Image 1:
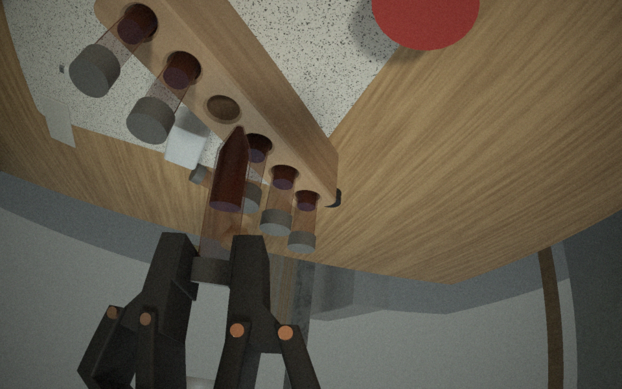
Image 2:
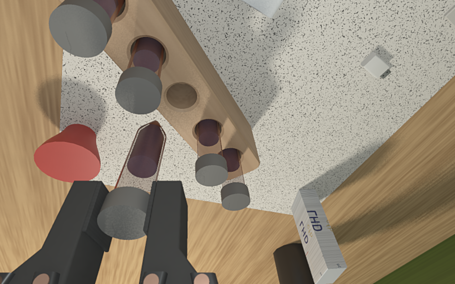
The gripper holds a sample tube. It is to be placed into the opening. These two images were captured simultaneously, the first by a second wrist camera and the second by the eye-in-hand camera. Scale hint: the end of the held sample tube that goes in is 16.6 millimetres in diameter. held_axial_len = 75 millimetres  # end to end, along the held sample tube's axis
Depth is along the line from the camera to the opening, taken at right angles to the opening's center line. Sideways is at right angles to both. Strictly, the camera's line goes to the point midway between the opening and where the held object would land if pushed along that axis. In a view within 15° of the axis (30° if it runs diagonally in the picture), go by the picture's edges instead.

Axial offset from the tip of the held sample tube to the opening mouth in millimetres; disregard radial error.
17 mm

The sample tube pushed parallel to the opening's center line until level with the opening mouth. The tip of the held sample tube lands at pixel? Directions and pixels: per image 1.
(248, 103)

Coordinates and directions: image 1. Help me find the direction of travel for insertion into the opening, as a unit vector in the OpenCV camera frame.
[0.10, -0.86, 0.50]

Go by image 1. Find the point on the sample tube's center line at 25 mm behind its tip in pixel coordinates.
(230, 172)

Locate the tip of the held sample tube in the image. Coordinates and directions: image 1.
(239, 126)

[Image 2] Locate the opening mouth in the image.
(181, 97)

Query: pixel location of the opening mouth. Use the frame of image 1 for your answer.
(222, 110)

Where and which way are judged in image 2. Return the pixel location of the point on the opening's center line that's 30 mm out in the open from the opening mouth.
(180, 128)

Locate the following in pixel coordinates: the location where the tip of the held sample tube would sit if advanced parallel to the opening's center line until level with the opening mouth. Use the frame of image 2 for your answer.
(157, 106)

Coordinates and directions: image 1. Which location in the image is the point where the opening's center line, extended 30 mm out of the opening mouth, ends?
(205, 152)

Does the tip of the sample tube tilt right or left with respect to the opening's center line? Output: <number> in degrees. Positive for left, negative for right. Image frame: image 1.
6

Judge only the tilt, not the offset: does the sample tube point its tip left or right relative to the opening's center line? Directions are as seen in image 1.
Left

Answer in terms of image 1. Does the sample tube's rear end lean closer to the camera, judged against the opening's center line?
No

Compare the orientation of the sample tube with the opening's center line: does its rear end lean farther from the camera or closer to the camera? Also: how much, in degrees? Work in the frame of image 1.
7 degrees farther

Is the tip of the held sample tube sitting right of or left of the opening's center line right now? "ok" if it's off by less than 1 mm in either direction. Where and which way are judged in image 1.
Right

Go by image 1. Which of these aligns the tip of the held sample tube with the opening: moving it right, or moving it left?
Left

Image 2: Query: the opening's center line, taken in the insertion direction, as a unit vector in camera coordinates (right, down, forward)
[-0.10, -0.68, 0.73]

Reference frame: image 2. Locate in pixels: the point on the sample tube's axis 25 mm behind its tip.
(148, 147)

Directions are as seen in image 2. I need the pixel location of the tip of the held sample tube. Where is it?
(155, 123)

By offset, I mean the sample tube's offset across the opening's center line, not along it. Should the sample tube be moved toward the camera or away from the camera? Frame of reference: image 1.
away from the camera

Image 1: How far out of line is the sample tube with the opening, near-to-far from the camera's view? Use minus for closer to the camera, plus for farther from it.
-12 mm
